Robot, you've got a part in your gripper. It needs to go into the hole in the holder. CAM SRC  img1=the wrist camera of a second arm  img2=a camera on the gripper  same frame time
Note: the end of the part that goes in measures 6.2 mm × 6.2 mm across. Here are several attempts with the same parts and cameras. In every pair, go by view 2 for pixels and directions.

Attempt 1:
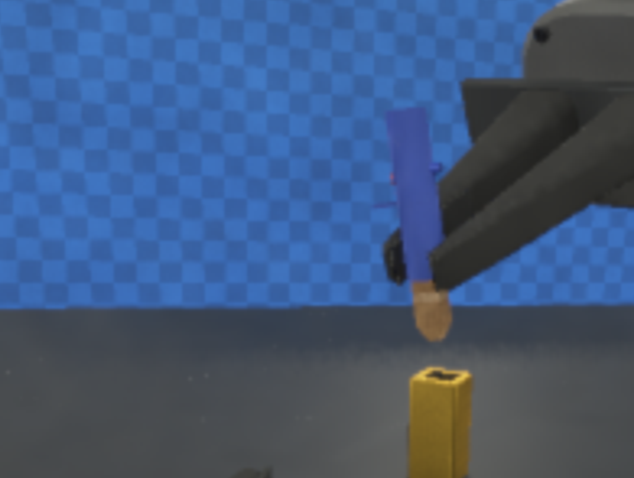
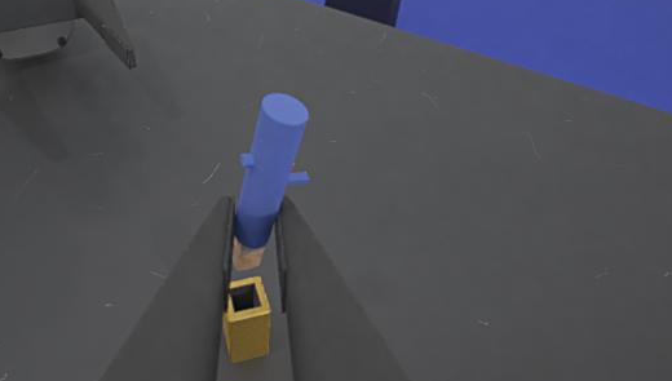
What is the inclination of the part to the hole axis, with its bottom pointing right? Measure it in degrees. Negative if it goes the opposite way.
-11

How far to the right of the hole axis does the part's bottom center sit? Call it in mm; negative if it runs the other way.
-0.6

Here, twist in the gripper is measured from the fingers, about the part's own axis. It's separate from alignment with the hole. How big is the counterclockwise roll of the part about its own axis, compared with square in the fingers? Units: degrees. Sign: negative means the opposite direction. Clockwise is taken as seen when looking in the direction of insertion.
18

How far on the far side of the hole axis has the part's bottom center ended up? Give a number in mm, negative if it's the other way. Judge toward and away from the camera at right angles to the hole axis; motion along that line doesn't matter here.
3.6

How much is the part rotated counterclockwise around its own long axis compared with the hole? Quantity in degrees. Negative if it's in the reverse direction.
3

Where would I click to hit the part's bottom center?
(241, 265)

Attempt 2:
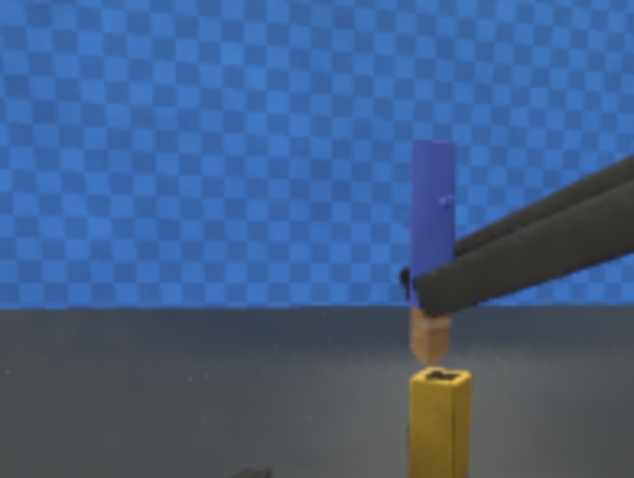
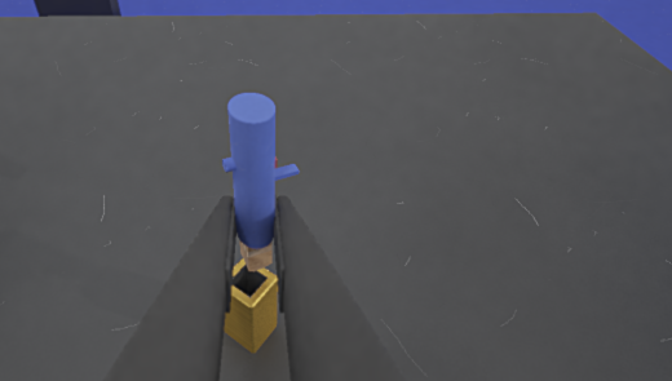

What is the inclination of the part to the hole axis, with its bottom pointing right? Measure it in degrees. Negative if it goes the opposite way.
0

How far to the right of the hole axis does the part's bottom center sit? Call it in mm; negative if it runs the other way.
2.3

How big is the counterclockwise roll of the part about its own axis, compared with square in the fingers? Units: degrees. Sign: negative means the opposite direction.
21

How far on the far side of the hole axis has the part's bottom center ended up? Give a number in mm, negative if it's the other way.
2.5

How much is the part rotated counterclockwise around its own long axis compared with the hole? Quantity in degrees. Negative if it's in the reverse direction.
-30

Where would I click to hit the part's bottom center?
(256, 266)

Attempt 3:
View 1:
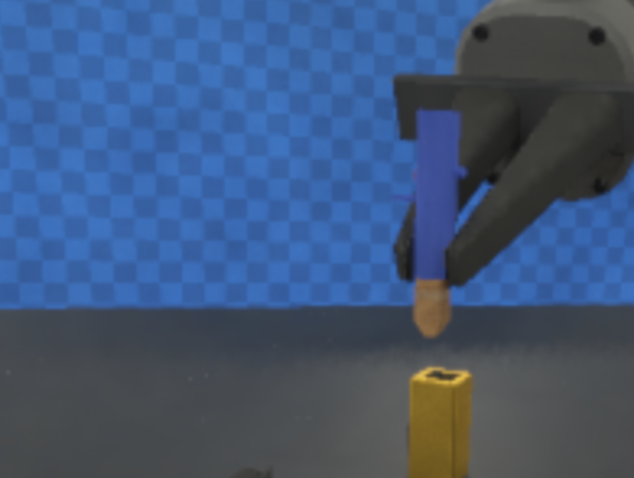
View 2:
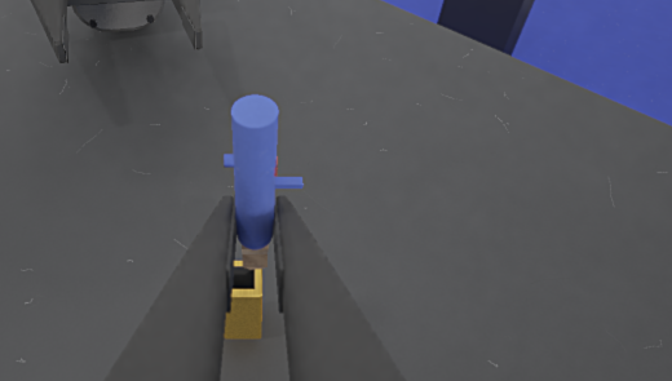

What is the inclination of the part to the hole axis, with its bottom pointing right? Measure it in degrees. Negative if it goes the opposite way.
0

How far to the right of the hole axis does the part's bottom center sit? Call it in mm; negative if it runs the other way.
3.6

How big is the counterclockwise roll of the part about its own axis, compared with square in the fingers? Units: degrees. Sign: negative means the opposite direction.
0

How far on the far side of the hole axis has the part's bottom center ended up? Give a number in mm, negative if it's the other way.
-2.0

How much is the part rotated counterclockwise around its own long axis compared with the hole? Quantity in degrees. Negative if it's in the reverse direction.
0

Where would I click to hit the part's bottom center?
(254, 264)
